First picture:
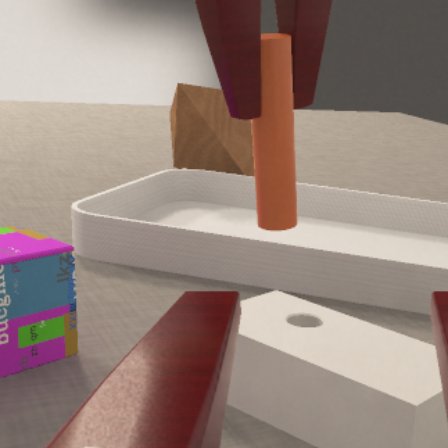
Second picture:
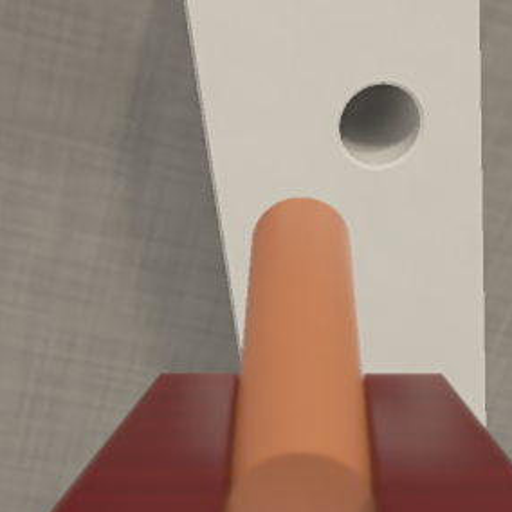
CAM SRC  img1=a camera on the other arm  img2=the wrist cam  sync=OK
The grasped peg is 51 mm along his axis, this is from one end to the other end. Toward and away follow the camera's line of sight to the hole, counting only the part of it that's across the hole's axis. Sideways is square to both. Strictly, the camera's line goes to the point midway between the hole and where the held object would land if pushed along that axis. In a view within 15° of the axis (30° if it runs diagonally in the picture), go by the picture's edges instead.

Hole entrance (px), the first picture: (305,320)
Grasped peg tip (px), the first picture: (277,223)
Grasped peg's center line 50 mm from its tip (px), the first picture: (268,40)
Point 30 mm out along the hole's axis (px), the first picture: (312,229)
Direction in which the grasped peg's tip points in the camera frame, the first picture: [0.01, 0.89, 0.46]
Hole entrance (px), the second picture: (380,126)
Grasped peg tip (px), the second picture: (301,243)
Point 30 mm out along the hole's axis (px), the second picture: (430,207)
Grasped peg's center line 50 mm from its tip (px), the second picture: (301,503)
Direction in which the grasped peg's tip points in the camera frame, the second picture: [0.00, -0.55, 0.83]
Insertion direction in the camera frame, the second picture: [-0.14, -0.55, 0.82]
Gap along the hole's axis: 34.0 mm
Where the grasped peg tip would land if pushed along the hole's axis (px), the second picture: (266,145)
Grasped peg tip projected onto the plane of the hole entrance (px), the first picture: (270,332)

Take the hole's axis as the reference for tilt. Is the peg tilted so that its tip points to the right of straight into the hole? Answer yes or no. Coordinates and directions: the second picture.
yes

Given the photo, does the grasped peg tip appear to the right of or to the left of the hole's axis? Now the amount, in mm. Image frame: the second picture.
Left, 15.6 mm

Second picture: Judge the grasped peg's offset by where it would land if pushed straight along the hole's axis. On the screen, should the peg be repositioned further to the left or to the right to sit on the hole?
It should be repositioned further to the right.

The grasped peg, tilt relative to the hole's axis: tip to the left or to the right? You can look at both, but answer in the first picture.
Right

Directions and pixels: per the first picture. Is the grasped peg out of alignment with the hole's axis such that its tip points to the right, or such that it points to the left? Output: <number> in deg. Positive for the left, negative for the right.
-6
